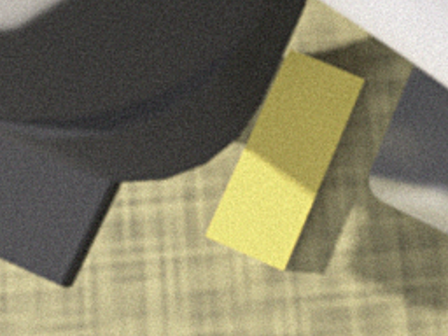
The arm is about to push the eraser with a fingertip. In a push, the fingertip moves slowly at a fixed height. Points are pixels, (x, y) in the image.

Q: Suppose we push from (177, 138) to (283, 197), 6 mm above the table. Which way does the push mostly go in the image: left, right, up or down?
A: right

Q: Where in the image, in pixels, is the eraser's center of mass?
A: (286, 159)

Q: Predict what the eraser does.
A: It slides, and turns counterclockwise by about 25° (seen from above).
